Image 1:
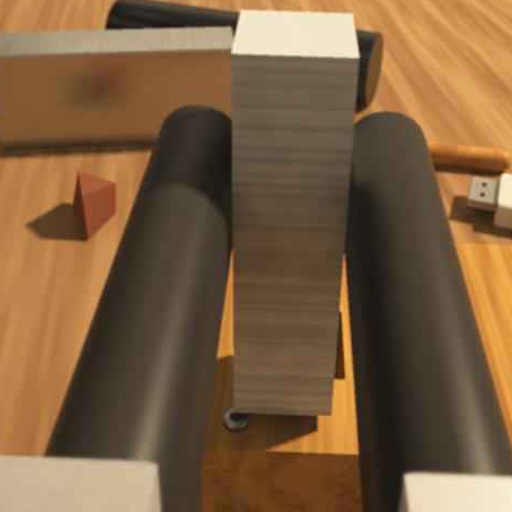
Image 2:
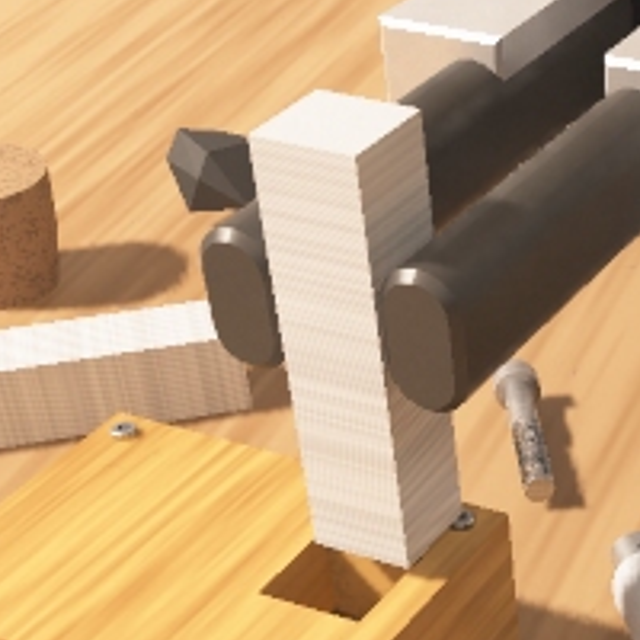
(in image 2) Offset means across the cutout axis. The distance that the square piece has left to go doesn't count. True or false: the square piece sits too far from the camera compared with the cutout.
True

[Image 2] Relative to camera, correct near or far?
Near

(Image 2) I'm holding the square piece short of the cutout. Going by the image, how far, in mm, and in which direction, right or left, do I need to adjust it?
8.5 mm, left

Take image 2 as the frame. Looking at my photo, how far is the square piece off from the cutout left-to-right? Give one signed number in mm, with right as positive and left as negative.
+8.5 mm

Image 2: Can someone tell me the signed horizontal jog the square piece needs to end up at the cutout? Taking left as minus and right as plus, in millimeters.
-8.5 mm
